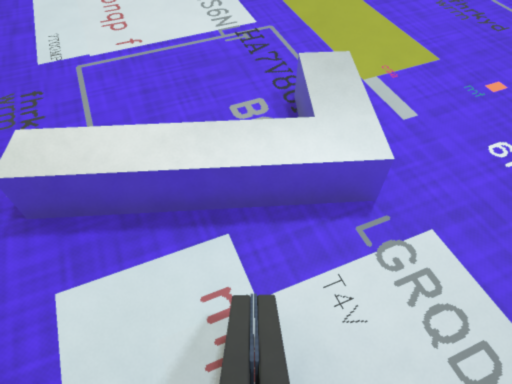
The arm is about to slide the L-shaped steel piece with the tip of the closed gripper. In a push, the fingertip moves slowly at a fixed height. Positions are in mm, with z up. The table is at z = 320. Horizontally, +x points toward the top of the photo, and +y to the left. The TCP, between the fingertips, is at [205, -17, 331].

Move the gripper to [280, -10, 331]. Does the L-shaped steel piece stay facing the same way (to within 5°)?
Yes.

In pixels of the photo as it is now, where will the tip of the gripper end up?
[236, 150]

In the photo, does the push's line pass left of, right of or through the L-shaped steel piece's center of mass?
Through it
